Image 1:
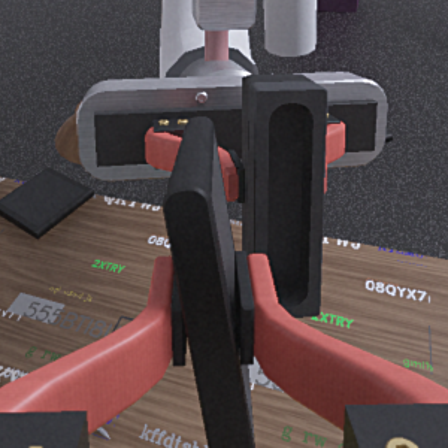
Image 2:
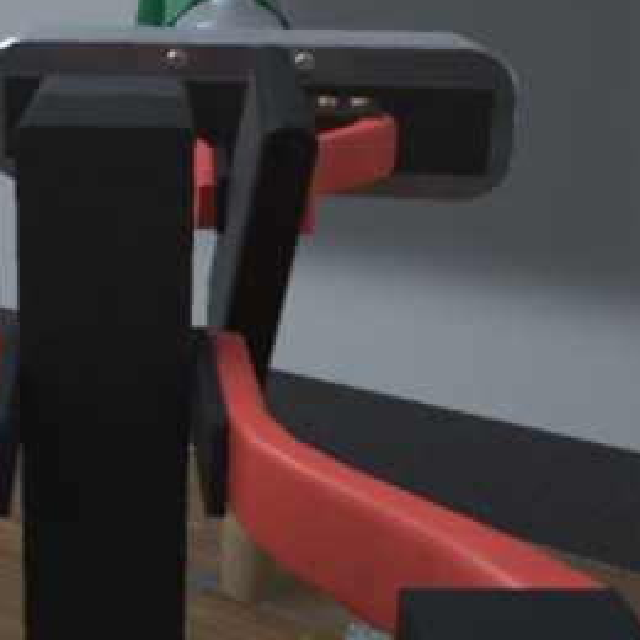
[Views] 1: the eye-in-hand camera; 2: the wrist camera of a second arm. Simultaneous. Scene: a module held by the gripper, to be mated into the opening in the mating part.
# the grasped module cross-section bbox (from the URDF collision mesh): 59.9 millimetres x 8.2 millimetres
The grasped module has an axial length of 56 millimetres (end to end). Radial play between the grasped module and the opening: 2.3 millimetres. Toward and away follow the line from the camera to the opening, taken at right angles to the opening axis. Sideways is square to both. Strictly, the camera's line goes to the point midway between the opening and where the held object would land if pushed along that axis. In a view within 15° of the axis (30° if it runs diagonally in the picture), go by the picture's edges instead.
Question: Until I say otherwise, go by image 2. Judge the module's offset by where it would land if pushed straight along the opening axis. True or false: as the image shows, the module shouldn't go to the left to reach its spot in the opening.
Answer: False
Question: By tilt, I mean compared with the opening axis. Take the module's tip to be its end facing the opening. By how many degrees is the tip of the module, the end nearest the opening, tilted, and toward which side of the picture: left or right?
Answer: 6° to the left
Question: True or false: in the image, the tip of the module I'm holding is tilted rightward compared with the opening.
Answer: False
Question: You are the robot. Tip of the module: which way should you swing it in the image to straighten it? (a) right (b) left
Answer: a
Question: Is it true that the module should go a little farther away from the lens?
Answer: No
